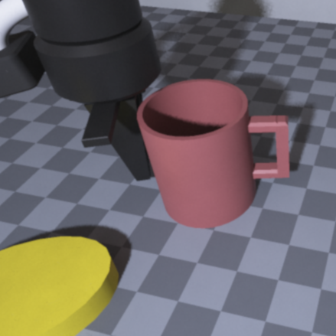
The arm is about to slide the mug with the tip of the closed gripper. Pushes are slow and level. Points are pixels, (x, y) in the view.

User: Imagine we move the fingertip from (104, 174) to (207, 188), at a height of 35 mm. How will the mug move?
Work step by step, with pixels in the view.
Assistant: In the view, it goes mostly right.
The center of mass is at (212, 158).
The push's line passes below the center of mass.
Pushing right, below the center of mass, turns it counterclockwise.
Answer: It slides, and turns counterclockwise by about 35° (seen from above).
